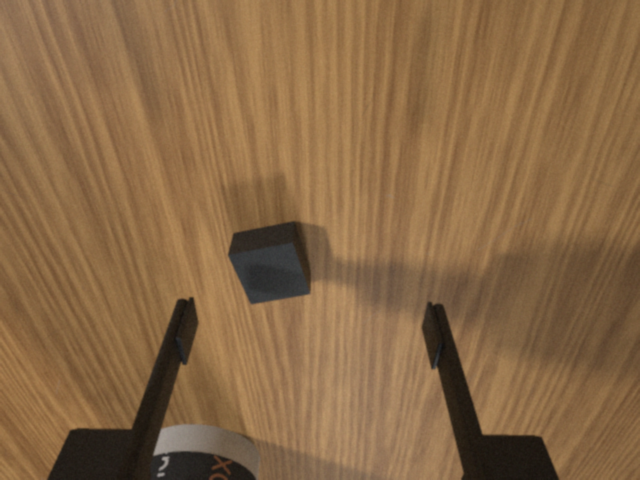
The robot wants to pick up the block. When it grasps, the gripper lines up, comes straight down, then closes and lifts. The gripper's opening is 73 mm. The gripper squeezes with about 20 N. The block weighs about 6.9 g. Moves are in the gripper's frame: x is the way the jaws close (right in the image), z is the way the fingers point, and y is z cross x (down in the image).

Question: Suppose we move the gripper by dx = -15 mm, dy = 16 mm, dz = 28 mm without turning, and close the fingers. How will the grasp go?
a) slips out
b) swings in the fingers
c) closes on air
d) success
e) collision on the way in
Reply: d
